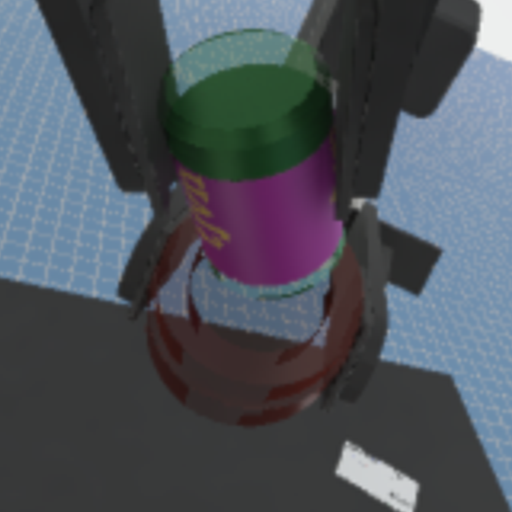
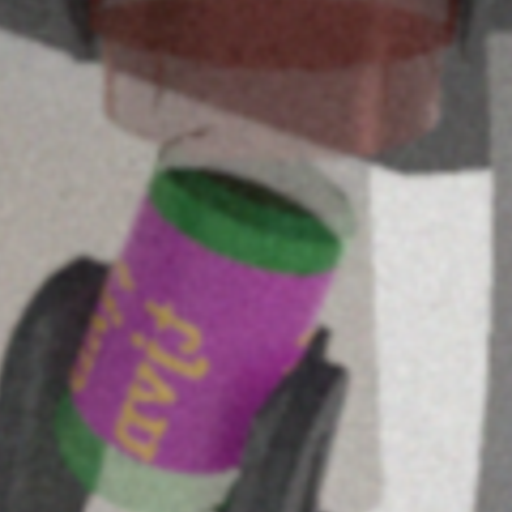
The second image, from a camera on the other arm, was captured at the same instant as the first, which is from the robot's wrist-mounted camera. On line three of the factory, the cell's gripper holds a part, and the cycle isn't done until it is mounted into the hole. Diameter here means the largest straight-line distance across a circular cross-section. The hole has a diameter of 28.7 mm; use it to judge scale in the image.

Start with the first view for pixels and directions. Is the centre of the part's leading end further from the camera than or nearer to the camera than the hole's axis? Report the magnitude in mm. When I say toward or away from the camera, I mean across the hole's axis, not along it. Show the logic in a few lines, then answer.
The first view: leading end at (276, 246), hole at (263, 281)
The second view: leading end at (265, 171), hole at (272, 103)
Let g be the gap along the axis, d the offset away from the first view's camera, and s the offset to the right in the first view
s ≈ -0.1 mm
In the first view it looks 7.0 mm out along the axis: 0.45 g + 0.89 d = 7.0
In the second view it looks 8.3 mm out along the axis: 0.96 g + 0.28 d + 0.03 s = 8.3
Solving: g = 7.5 mm, d = 4.1 mm
Final answer: 4.1 mm further
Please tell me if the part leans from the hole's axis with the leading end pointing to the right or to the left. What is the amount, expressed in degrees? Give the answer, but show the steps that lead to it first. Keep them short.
Leading end at (276, 246)
30 mm back along its center line: (252, 134)
If it were straight, that would be at (310, 155)
The difference has a component of 62.9 px to the left
At about 6.42 px/mm, that's 62.9 / 6.42 = 9.8 mm
Its rear end leans asin(9.8 / 30) = 19° that way, so its leading end points to the right
Final answer: 19° right
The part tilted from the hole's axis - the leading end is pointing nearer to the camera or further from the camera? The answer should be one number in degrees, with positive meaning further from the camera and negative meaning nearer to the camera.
-2
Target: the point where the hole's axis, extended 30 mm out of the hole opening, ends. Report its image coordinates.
(293, 201)
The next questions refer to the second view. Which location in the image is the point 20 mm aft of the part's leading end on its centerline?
(208, 311)
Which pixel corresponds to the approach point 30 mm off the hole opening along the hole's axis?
(264, 321)
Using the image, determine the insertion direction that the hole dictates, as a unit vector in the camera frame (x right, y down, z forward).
[0.05, -0.97, -0.22]
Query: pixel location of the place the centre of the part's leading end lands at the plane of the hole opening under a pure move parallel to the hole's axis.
(267, 113)
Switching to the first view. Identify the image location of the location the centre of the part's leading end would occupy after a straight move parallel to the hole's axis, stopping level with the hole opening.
(269, 263)
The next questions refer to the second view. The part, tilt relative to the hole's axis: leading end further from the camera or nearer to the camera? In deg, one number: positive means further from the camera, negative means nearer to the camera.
0
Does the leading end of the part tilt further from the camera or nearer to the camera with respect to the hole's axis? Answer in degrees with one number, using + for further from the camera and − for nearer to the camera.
0
